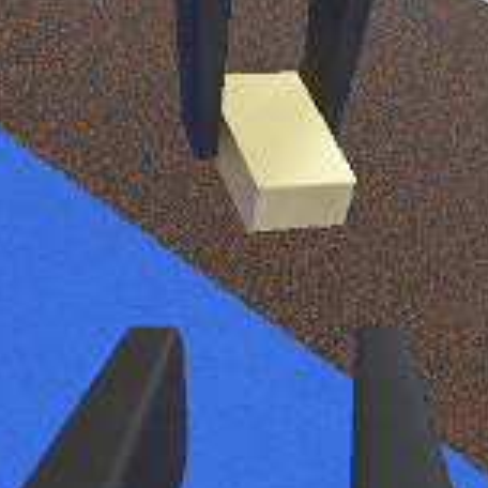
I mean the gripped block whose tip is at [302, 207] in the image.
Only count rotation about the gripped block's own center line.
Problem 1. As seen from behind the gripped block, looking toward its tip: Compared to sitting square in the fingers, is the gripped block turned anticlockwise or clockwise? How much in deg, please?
6 degrees anticlockwise

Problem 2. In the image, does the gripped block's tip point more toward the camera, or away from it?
toward
